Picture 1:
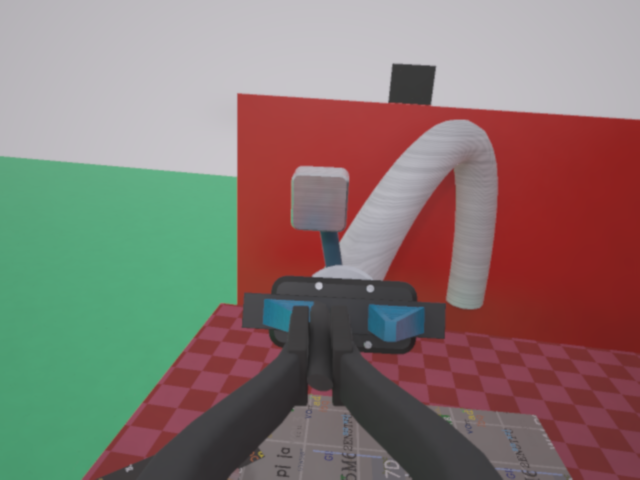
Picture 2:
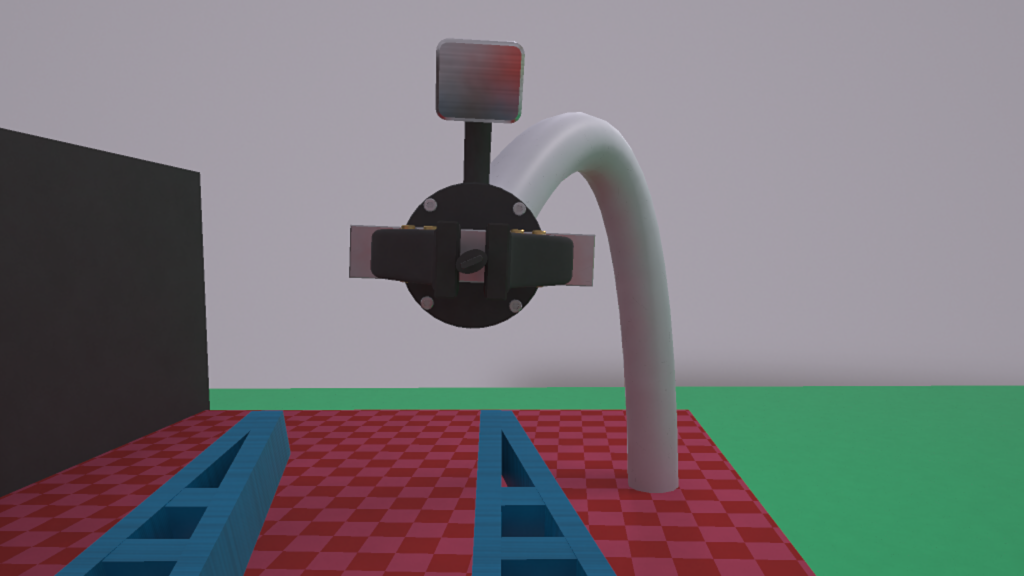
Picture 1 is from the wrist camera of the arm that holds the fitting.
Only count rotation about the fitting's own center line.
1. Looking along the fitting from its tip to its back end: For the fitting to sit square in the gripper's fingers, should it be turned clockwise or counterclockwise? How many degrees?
clockwise, 25°
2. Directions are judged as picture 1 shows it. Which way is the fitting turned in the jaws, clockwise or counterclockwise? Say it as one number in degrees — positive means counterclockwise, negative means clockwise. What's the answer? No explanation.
-25
